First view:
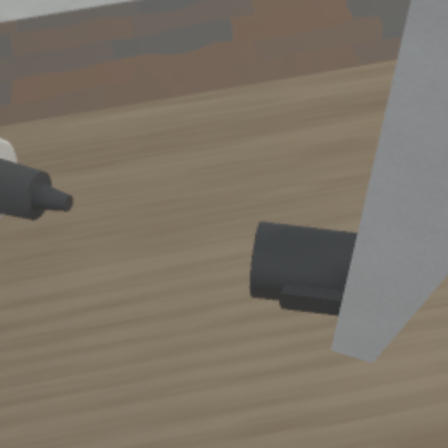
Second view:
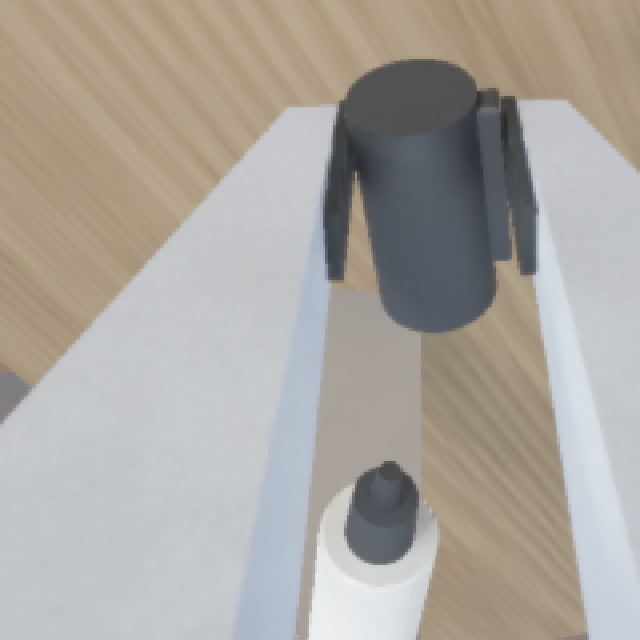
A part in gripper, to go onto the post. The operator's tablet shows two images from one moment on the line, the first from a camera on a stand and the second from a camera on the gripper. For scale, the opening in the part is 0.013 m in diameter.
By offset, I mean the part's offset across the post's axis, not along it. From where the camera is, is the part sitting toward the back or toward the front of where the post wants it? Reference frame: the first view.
front
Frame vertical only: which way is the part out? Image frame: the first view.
Toward the bottom
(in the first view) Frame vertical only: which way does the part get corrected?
Toward the top
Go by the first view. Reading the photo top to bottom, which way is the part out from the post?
Toward the bottom
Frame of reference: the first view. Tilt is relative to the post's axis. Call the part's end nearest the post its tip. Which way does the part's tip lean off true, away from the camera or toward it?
Toward
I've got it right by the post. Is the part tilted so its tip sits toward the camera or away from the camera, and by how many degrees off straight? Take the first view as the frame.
Tip toward the camera, 12°
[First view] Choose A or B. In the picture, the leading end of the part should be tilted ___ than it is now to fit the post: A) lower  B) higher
B
